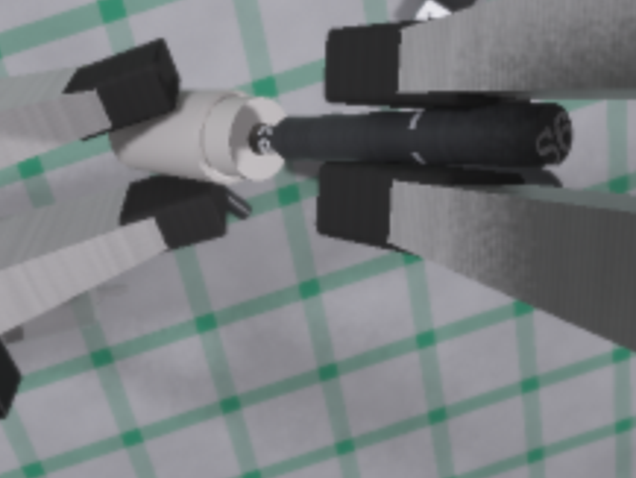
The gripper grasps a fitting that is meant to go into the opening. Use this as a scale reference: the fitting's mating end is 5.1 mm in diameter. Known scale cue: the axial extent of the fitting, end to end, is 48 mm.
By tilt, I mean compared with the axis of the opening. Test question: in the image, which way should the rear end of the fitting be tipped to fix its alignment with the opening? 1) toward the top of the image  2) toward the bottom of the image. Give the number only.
2

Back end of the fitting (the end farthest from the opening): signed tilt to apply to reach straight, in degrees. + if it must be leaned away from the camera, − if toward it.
5°

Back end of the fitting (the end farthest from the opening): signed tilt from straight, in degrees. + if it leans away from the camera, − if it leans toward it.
-5°
